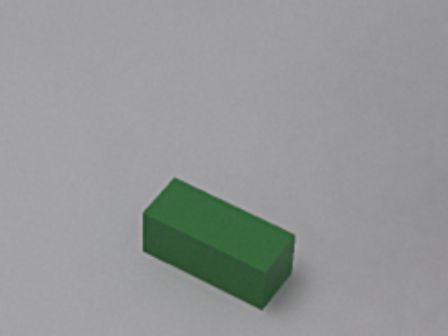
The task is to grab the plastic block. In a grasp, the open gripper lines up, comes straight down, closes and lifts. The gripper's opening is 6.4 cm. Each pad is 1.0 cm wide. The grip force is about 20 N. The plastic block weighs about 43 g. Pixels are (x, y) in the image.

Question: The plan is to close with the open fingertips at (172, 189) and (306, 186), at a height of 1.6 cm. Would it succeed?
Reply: No
